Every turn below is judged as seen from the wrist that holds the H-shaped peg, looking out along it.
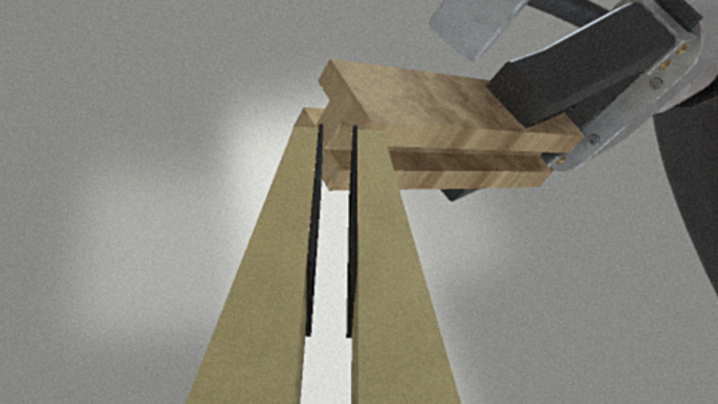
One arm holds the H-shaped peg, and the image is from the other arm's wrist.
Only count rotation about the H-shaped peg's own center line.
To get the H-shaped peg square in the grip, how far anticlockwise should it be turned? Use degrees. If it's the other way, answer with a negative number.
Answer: 6
